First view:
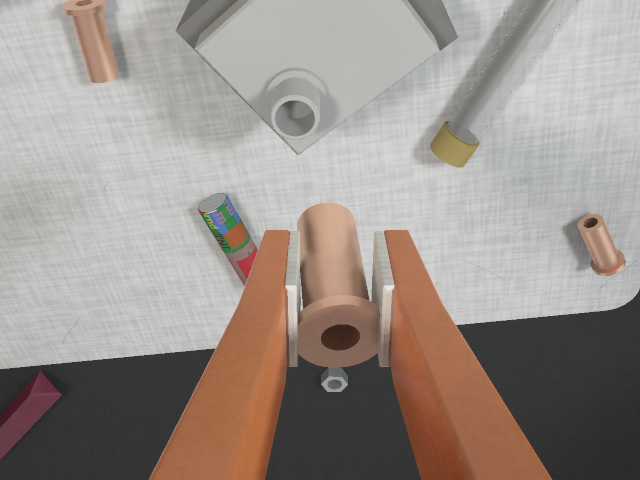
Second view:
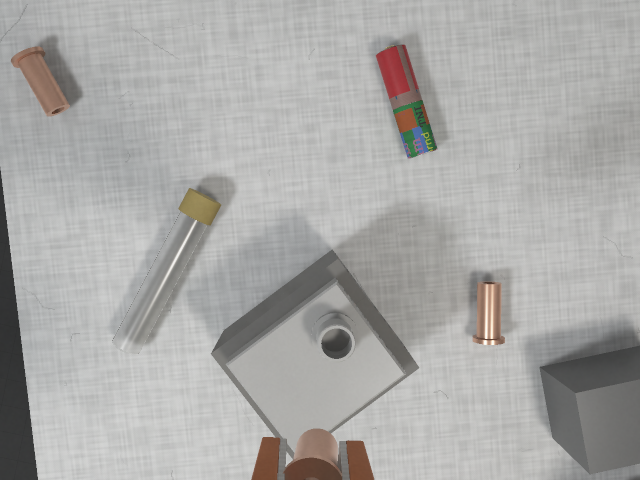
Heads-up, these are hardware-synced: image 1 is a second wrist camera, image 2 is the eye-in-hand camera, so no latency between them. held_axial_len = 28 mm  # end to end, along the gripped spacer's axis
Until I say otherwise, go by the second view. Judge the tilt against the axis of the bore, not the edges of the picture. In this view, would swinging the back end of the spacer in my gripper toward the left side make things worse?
Yes
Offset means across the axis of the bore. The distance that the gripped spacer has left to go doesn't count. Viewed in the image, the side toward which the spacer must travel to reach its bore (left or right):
Right
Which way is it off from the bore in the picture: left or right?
Left
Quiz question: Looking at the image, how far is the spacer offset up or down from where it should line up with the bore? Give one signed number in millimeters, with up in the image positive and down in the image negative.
-12.5 mm
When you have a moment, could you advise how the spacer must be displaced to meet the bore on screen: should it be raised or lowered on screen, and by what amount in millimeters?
Raised, 12.5 mm
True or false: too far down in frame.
True
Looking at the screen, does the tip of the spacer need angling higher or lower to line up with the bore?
Higher
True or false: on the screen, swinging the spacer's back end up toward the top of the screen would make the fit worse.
True
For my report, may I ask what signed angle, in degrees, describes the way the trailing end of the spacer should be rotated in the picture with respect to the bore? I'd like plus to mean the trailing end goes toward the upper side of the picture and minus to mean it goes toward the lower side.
-3°
